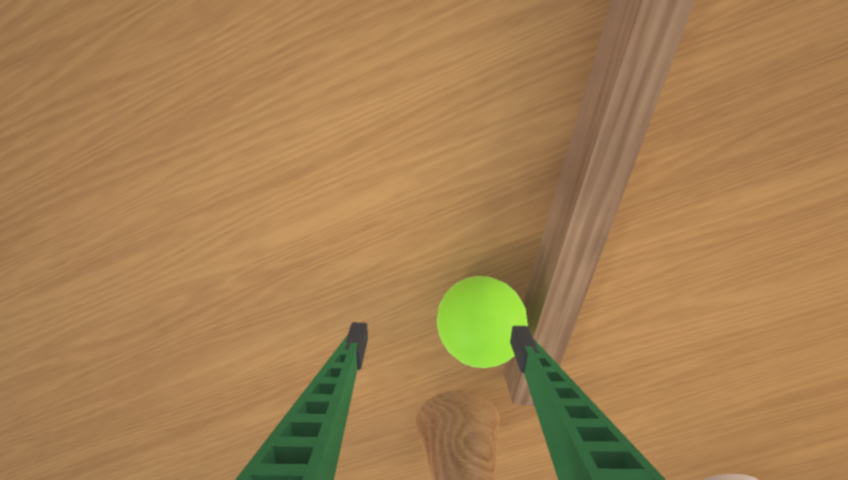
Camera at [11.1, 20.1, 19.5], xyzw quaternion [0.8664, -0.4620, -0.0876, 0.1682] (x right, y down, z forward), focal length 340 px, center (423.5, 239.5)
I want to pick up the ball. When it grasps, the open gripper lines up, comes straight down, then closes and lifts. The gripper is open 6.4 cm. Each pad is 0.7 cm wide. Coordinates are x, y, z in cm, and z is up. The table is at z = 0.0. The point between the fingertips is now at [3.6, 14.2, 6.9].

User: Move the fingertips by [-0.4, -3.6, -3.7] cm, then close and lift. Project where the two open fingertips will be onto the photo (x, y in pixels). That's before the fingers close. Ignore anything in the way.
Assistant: [428, 325] and [539, 328]

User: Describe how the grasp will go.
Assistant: It's held firmly, and lifts cleanly.

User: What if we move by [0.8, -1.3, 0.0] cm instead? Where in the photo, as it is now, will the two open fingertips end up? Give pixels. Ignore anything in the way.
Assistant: [402, 333] and [544, 335]

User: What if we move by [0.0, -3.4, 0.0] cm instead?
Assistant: [430, 364] and [566, 367]

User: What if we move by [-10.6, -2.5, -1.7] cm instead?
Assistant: [319, 454] and [425, 455]

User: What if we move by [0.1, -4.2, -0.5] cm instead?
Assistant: [445, 363] and [577, 366]

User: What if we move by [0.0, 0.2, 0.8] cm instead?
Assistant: [361, 340] and [511, 343]

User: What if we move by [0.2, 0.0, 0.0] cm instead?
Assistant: [369, 329] and [513, 332]

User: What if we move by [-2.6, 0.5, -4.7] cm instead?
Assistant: [350, 307] and [457, 309]
